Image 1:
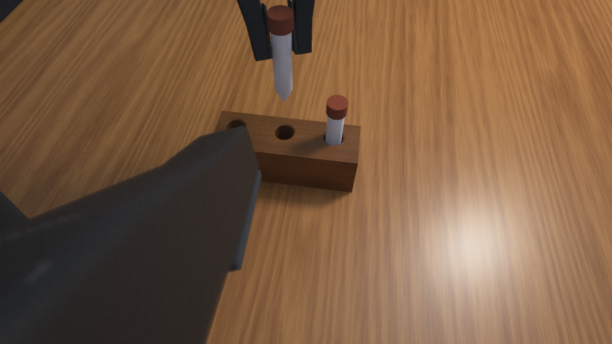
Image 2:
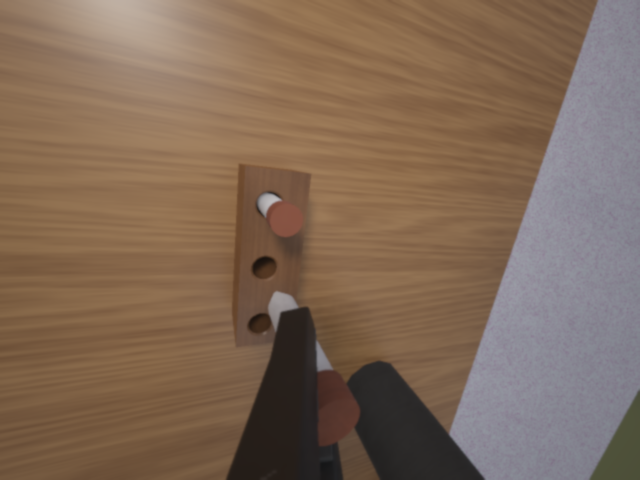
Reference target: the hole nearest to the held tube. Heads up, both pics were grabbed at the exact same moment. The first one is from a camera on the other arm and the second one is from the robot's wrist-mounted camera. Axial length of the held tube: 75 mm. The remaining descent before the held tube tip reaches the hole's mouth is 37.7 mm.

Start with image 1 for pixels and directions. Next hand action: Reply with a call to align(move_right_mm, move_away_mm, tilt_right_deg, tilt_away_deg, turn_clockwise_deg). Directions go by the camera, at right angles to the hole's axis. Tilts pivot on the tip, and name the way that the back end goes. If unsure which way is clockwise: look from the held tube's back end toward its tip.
align(-1.3, -0.4, 0, 0, 0)
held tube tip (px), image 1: (284, 99)
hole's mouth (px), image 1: (284, 131)
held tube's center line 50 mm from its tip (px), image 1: (281, 45)
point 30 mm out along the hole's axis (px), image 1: (282, 107)
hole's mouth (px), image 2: (265, 268)
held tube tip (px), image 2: (276, 294)
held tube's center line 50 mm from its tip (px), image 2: (306, 360)
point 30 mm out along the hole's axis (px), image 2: (274, 289)
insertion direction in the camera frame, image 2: [-0.35, -0.28, 0.89]
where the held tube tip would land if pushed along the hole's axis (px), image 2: (264, 267)
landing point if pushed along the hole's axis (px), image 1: (285, 131)
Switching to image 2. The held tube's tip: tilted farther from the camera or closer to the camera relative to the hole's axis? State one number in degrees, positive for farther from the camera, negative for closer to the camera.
0
